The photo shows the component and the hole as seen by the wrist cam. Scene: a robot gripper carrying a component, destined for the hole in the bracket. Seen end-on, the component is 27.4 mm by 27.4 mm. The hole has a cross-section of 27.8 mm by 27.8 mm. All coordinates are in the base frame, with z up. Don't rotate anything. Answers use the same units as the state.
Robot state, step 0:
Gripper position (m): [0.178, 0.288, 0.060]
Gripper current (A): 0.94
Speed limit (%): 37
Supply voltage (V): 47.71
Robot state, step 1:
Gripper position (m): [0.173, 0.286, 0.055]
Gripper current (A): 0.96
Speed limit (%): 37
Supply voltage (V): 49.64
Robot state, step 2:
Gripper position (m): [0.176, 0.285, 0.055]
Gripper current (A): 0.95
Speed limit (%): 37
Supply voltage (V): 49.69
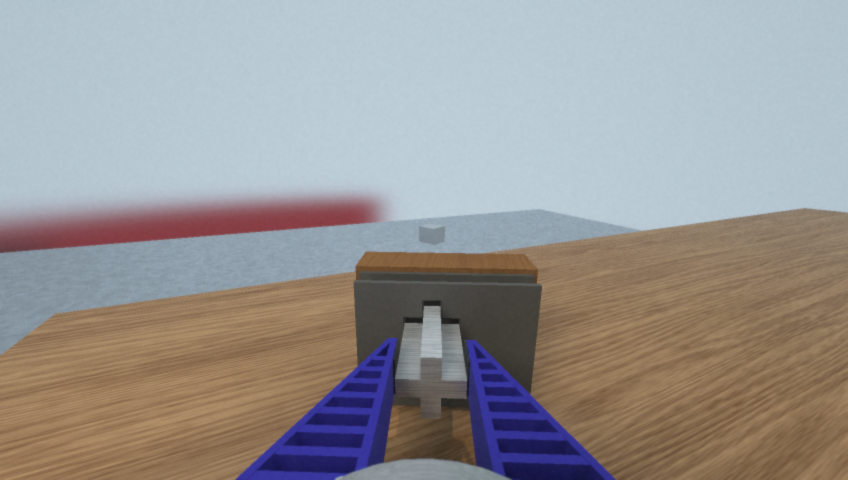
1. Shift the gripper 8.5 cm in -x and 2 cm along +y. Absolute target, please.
[0.091, 0.305, 0.055]

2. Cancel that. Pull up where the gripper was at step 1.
[0.173, 0.286, 0.055]
